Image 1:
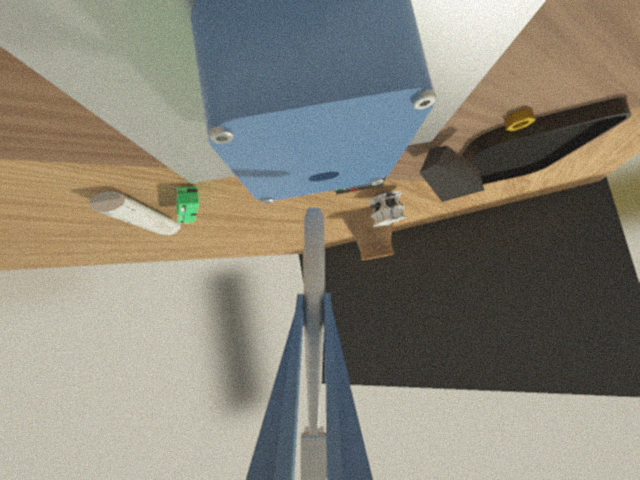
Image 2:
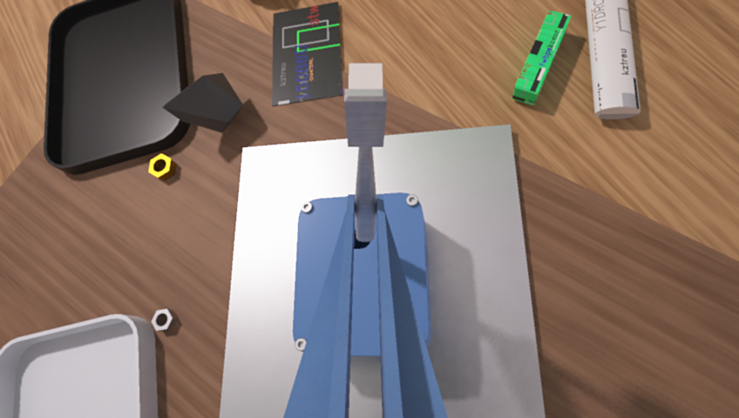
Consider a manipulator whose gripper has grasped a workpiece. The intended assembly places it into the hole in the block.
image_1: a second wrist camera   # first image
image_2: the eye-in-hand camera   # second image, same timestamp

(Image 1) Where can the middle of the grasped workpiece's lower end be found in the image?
[314, 208]
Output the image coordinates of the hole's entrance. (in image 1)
[323, 176]
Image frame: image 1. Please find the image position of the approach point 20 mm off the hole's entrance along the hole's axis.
[331, 217]
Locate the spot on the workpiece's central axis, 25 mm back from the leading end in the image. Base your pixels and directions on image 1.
[313, 263]
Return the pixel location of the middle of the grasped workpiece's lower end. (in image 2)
[365, 238]
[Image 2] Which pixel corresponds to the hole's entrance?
[357, 239]
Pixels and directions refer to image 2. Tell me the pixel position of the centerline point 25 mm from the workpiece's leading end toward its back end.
[365, 222]
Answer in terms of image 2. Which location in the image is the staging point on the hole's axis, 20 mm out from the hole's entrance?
[349, 229]
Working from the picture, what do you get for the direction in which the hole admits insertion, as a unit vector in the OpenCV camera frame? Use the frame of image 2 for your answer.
[0.18, 0.31, 0.93]
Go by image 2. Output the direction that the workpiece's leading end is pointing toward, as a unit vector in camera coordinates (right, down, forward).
[0.00, 0.37, 0.93]
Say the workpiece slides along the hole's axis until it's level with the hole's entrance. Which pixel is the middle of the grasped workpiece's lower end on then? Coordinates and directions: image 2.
[370, 245]
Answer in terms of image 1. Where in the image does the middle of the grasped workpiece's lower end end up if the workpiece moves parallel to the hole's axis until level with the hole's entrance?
[308, 176]
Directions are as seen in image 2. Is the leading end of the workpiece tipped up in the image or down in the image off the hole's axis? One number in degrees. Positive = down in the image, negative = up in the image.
3.0
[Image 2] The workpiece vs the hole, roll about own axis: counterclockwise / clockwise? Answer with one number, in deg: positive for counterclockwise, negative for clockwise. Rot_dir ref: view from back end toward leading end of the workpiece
0.0
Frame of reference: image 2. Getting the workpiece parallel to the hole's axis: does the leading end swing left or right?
right
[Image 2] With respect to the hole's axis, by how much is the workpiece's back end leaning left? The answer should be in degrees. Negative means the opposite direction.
-10.3
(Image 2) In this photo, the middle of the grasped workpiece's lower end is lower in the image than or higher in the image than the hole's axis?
lower
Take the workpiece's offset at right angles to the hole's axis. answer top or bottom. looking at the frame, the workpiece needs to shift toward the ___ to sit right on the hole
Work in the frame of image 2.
top
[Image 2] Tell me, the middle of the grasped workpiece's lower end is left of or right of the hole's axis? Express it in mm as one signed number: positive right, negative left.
7
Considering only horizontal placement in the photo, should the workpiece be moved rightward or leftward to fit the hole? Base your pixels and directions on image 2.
It should be moved leftward.
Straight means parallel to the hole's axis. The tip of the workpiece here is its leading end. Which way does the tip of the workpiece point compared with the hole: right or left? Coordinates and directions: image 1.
Right
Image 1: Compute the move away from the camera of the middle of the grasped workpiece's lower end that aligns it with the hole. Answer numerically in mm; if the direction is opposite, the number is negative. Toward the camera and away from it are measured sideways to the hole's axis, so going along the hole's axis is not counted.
4
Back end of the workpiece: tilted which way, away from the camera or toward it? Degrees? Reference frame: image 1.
Away from the camera, 2.6°
